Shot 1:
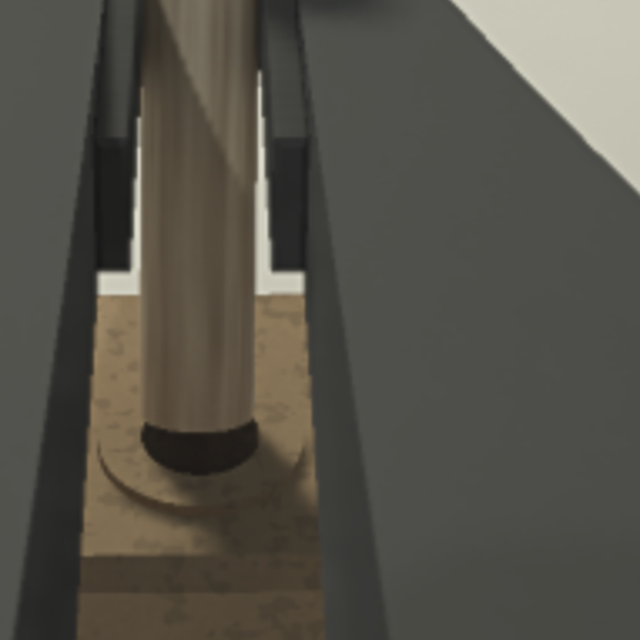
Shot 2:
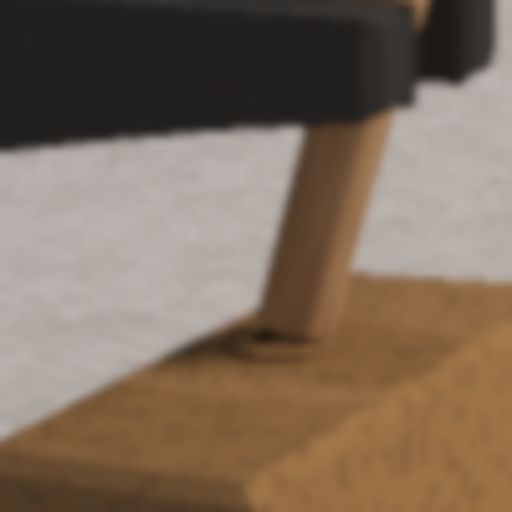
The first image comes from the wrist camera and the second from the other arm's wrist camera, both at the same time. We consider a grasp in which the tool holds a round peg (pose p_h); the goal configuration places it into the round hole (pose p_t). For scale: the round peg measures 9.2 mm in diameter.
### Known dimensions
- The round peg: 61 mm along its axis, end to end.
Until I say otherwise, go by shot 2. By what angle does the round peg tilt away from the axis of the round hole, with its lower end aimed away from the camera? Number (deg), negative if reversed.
+12

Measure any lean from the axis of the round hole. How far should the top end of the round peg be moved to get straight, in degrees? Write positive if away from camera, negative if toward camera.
+12°

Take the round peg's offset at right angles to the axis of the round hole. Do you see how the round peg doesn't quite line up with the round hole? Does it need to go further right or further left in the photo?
It needs to go further left.

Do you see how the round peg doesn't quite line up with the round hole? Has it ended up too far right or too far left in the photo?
It's ended up too far right.

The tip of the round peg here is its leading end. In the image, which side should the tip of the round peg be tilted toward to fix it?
Right

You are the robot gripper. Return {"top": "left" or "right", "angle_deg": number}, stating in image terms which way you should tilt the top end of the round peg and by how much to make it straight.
{"top": "left", "angle_deg": 17}

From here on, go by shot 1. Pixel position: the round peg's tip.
[196, 412]

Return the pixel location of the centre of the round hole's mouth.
[200, 434]

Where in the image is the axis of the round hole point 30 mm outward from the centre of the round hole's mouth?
[199, 116]

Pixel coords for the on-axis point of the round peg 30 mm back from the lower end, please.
[200, 44]

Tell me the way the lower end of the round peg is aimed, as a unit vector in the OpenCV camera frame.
[-0.01, 0.99, 0.12]

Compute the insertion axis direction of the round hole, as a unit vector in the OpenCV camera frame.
[0.00, 0.88, 0.47]

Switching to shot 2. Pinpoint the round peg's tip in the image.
[295, 318]

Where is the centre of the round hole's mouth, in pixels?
[291, 333]

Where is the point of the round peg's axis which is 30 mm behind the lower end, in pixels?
[361, 73]

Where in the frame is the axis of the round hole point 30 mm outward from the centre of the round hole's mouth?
[273, 71]

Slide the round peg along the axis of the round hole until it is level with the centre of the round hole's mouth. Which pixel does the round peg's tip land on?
[296, 333]

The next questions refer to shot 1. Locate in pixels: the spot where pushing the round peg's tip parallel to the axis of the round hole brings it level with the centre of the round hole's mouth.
[196, 430]

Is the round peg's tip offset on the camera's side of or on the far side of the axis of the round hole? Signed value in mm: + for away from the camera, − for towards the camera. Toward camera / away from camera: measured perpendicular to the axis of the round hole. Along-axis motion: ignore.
+0.6
